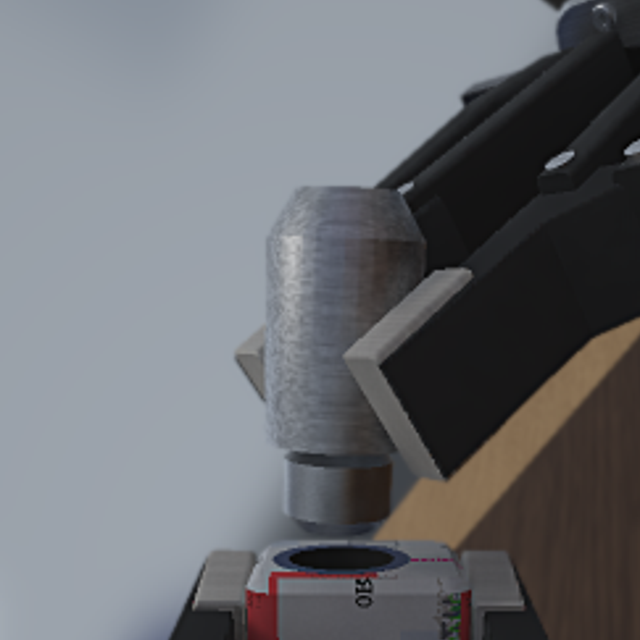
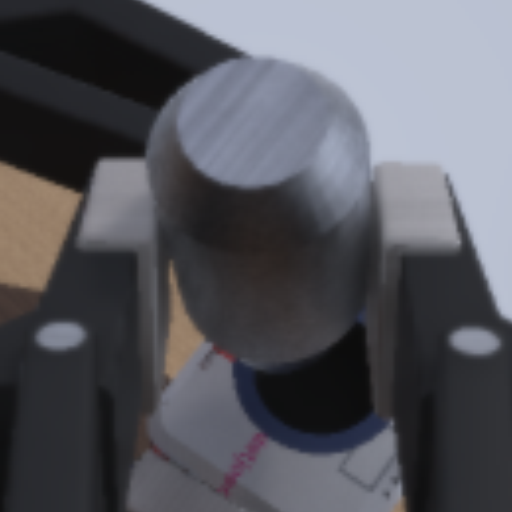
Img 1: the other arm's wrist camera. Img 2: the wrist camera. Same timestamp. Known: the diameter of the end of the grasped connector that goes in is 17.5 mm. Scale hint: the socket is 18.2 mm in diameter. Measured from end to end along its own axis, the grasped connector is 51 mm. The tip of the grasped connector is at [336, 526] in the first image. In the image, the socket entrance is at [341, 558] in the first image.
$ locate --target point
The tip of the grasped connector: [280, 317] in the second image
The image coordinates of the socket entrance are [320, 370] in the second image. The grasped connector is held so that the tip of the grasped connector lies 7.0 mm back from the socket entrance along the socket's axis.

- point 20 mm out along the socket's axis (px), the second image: [325, 311]

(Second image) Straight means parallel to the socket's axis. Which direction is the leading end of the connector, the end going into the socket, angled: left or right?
right

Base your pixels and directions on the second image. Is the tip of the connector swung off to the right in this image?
Yes.
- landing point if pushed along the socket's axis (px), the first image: [336, 568]

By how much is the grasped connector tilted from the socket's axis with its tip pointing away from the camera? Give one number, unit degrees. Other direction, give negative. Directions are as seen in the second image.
0
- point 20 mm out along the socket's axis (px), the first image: [341, 442]
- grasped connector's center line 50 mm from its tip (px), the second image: [253, 127]

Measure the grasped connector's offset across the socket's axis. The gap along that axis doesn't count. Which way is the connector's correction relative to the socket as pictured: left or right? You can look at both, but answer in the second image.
Right

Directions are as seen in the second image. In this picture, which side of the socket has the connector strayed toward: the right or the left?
It has strayed toward the left.
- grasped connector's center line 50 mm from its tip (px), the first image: [347, 201]
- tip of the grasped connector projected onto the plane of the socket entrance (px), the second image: [279, 338]

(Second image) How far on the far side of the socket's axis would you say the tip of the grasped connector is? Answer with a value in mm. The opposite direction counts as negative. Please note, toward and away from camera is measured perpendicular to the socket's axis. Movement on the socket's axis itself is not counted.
4.4

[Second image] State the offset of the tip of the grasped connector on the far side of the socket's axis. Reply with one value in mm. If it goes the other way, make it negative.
4.4
